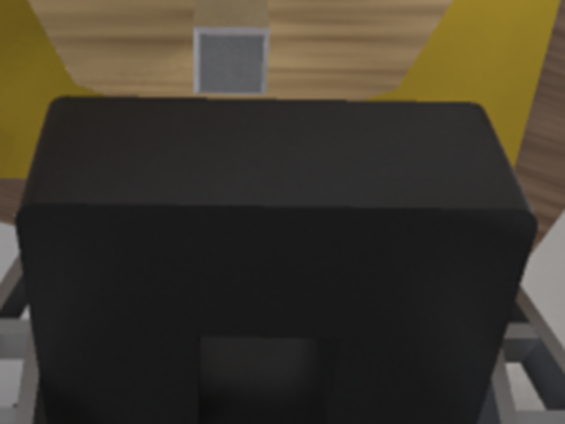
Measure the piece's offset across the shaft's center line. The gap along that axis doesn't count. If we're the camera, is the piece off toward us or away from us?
away from us
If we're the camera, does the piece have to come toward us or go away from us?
toward us
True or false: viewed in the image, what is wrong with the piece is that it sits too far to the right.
True
